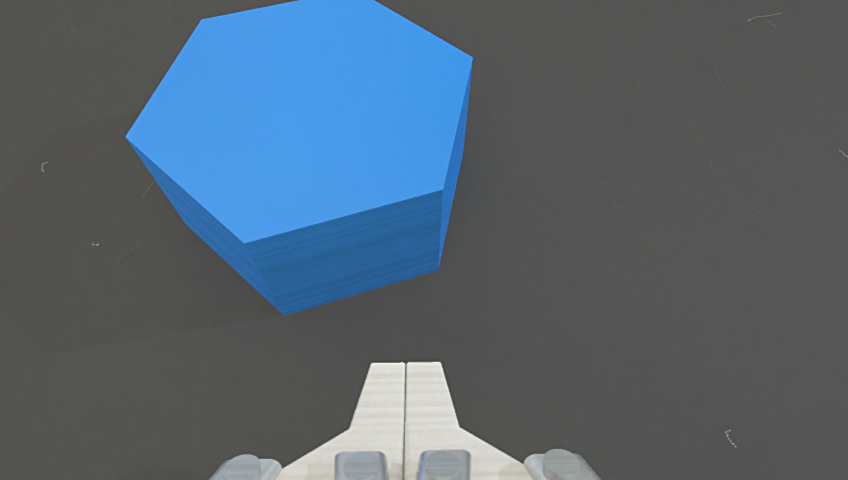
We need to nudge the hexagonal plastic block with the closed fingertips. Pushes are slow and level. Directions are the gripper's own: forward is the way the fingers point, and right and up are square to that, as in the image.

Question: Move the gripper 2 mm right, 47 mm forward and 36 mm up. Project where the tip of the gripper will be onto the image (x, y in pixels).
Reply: (414, 164)

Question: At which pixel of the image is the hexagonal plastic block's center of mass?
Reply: (321, 146)

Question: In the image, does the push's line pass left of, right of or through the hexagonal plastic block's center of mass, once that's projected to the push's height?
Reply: Right of it

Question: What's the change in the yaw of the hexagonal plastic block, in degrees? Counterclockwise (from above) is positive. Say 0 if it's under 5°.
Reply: 19
